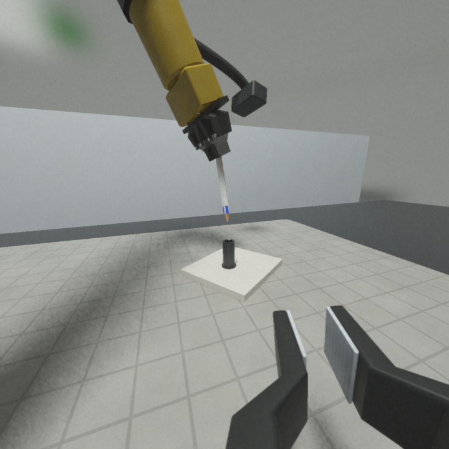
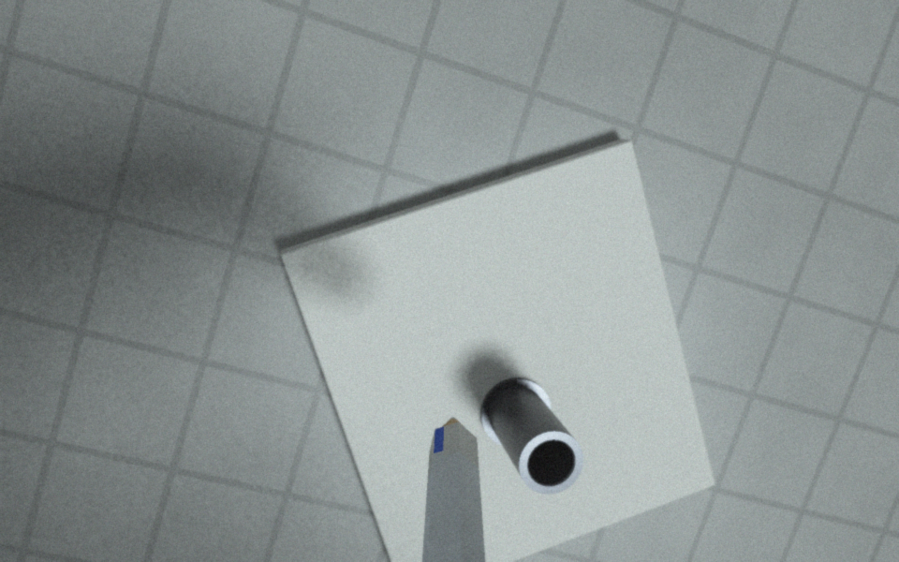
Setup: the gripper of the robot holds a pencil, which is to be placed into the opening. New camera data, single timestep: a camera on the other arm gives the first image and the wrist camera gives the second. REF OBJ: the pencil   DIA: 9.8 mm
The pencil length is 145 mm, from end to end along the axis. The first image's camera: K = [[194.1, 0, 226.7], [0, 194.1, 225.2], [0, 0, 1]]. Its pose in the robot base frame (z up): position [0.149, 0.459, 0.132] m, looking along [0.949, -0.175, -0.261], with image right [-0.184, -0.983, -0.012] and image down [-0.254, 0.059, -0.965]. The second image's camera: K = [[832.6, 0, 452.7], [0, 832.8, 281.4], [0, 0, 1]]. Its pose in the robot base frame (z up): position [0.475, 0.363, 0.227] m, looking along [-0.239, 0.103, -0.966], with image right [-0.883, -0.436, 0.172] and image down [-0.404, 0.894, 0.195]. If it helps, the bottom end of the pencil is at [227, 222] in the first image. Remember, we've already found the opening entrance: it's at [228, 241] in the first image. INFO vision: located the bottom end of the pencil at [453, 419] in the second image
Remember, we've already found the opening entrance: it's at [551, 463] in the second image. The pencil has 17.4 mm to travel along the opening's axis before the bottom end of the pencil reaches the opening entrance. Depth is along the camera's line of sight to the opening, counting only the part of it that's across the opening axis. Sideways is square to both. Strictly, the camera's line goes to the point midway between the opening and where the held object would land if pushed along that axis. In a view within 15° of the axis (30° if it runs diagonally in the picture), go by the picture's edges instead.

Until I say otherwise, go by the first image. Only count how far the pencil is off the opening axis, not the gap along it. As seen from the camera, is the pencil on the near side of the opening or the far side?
far

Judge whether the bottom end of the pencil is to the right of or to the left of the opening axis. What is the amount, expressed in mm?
left, 0.8 mm

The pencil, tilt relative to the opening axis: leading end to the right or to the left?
right

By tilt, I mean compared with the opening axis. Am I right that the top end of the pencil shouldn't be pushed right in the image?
No

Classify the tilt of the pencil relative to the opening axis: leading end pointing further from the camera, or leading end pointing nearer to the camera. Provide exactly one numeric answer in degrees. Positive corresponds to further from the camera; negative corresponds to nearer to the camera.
-7
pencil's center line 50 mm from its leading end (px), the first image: [223, 187]
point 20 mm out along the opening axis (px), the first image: [228, 226]
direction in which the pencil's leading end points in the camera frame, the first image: [0.14, 0.98, 0.14]
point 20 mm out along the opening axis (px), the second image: [577, 500]
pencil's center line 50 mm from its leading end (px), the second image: [453, 545]
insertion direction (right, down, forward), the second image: [-0.17, -0.20, 0.97]
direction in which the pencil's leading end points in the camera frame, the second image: [0.00, -0.22, 0.97]
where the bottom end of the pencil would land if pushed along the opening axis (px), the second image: [440, 392]
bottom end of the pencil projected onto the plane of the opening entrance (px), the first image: [227, 233]
